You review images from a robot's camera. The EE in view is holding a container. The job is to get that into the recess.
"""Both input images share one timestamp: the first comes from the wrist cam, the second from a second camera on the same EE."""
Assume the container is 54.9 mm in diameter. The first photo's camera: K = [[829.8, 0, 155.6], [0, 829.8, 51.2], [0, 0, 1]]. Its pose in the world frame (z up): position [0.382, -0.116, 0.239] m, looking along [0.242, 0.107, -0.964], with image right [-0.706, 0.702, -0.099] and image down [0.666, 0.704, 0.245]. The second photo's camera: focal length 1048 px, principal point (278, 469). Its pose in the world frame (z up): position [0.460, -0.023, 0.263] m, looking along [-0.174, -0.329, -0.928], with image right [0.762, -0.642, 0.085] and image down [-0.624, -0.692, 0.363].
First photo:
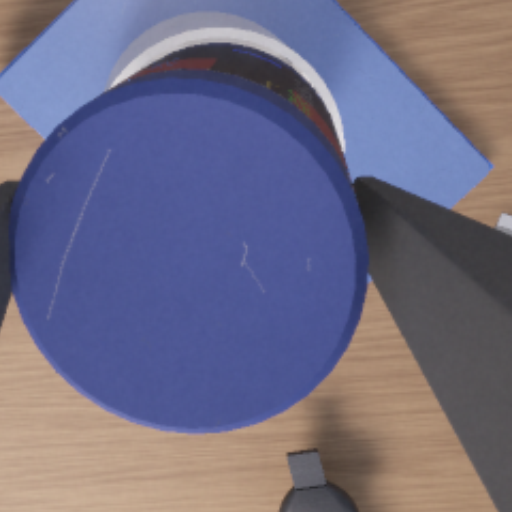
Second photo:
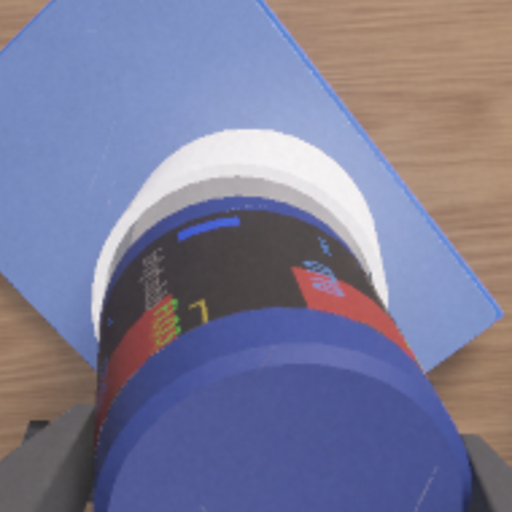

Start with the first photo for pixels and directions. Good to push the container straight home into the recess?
No. Tilt the container's tail end 8 deg to the right and 6 deg further from the camera, pivoting on its leading end. Then push it straight in.
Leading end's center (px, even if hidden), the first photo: (220, 159)
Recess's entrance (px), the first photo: (218, 153)
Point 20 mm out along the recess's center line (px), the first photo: (225, 177)
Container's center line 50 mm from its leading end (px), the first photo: (196, 221)
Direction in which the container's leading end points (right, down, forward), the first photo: [0.16, -0.09, 0.98]
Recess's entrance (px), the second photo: (239, 315)
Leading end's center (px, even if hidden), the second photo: (237, 329)
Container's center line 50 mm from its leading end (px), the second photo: (269, 452)
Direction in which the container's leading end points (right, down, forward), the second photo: [-0.13, -0.51, 0.85]
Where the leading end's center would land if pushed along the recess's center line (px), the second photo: (240, 317)
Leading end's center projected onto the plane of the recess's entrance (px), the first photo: (217, 151)

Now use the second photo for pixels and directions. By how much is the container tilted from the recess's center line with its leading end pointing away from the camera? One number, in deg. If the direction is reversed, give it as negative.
-2

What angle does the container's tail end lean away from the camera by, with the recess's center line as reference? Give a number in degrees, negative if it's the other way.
2
